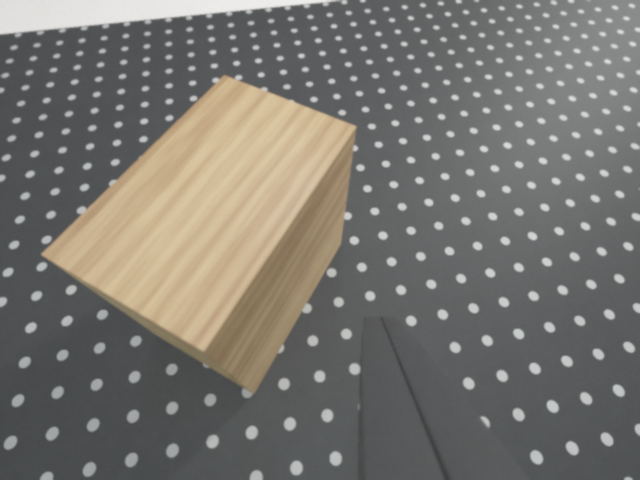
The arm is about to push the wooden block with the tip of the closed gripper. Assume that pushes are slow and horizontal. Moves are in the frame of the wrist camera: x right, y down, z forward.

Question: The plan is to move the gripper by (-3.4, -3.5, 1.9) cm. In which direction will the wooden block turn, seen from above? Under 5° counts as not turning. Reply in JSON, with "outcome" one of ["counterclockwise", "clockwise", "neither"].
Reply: {"outcome": "counterclockwise"}
